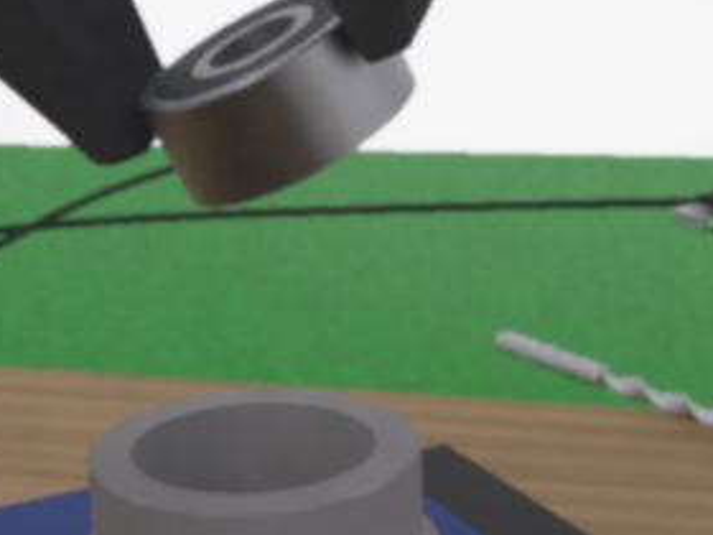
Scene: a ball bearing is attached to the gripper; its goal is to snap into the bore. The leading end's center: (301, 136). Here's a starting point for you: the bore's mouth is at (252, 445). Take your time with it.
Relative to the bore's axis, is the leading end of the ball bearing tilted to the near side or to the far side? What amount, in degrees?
far side, 6 degrees
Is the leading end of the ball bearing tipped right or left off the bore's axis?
right
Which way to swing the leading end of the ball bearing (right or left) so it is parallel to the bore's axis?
left
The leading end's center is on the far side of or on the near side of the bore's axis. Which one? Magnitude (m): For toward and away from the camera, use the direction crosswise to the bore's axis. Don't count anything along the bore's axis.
far side, 0.0037 m
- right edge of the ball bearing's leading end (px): (416, 78)
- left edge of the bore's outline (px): (130, 451)
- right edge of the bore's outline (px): (375, 438)
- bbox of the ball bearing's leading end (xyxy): [189, 68, 416, 207]
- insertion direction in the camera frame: [0.06, 0.92, 0.38]
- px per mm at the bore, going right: 8.6
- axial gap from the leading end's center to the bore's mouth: 0.0350 m
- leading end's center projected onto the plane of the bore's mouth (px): (315, 430)
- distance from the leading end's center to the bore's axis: 0.0083 m
